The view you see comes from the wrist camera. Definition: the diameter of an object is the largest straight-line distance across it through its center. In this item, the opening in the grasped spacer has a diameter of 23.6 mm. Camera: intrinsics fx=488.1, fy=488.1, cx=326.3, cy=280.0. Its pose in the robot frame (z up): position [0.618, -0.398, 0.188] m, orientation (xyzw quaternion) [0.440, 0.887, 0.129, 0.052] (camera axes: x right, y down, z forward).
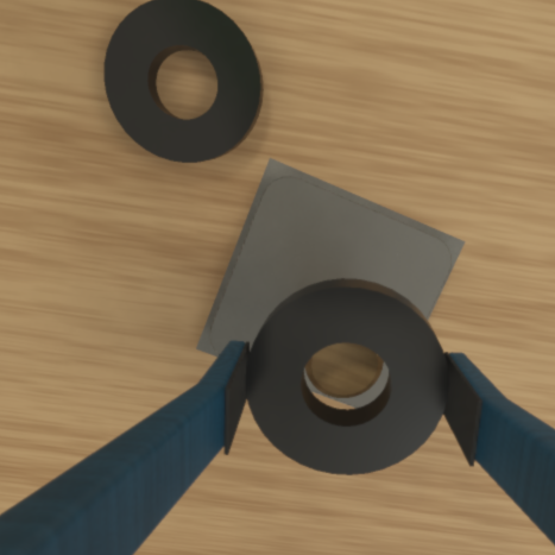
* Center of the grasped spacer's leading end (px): (346, 370)
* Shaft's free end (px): (344, 364)
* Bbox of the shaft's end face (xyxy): [311, 332, 377, 395]
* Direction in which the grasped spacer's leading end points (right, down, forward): [0.04, -0.24, 0.97]
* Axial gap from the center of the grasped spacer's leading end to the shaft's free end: 5 mm
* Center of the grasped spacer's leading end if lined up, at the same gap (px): (346, 370)
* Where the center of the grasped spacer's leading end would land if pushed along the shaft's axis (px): (344, 364)
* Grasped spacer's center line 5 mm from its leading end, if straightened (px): (347, 377)
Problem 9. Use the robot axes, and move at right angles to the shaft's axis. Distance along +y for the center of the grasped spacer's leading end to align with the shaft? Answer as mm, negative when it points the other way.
0
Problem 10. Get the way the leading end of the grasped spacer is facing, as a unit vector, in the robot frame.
[-0.01, 0.07, -1.00]
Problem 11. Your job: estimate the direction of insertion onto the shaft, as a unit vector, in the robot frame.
[0.07, 0.02, -1.00]
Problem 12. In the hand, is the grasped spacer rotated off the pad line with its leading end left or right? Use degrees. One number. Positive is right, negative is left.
2.8
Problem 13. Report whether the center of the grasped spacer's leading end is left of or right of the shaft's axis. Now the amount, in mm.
0 mm
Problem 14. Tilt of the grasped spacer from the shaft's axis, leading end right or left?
Right
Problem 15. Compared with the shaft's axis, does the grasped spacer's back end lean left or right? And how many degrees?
5.4° left
